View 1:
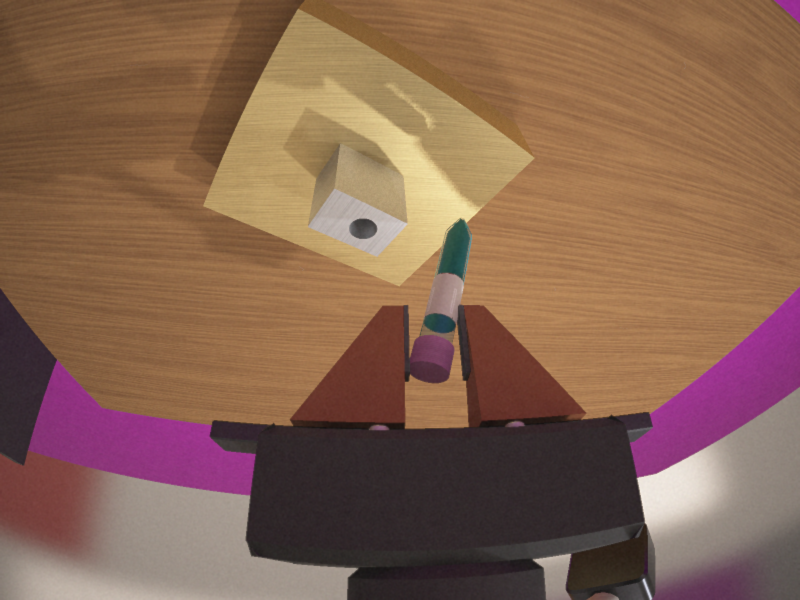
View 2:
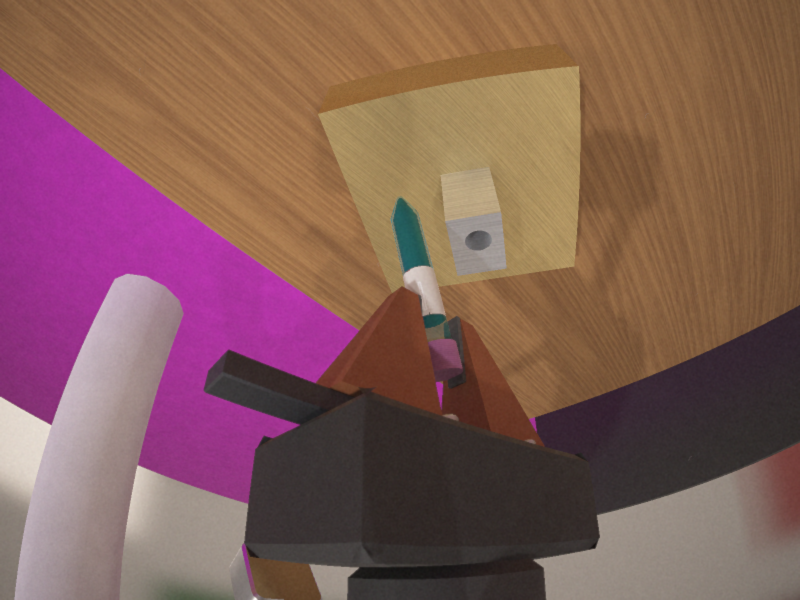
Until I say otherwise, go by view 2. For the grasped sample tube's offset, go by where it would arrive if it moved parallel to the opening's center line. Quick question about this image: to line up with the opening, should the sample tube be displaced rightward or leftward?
It should be displaced rightward.
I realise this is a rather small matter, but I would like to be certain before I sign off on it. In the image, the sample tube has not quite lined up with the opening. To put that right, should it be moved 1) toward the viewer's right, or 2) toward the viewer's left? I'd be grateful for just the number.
1
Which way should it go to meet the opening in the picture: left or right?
Right
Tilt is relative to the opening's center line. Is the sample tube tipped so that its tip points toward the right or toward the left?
Its tip points toward the left.
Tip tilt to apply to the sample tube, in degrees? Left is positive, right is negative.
-10°
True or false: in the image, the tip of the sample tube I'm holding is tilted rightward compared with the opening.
False
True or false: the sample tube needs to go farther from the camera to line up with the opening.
True
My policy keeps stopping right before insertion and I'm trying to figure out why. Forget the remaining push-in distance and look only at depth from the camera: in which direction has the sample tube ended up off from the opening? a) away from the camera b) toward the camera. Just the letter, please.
b
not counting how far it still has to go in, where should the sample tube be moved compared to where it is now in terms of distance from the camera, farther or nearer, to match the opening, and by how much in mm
farther, 28.3 mm
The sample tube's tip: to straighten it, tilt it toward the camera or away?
Away, by 13°.
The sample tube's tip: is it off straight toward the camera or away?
Toward, by 13°.
